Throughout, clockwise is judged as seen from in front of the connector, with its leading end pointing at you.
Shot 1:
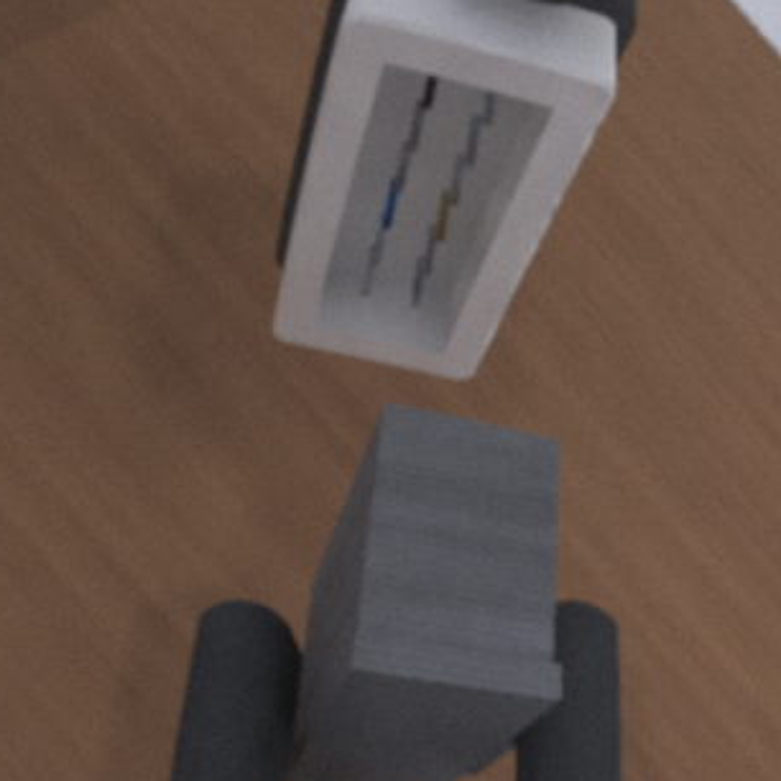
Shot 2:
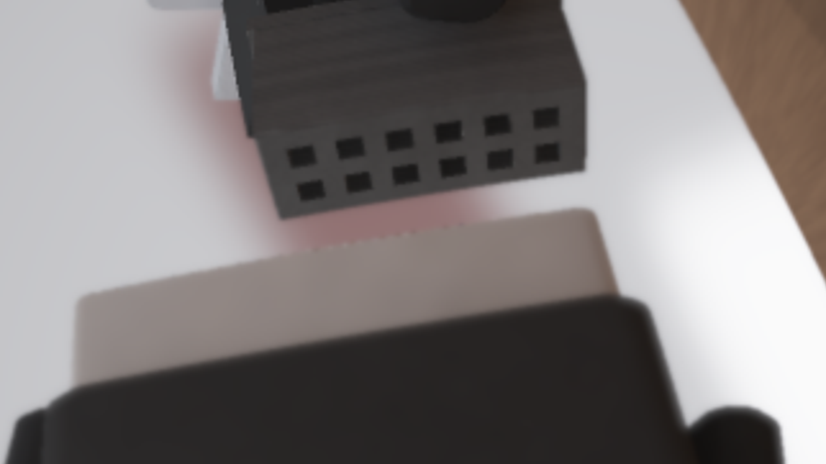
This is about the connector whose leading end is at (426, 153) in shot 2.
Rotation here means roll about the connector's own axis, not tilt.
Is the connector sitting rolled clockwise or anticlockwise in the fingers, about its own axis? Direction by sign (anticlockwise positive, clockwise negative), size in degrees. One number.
21

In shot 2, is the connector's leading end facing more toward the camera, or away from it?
Toward

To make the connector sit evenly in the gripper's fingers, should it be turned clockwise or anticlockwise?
Clockwise
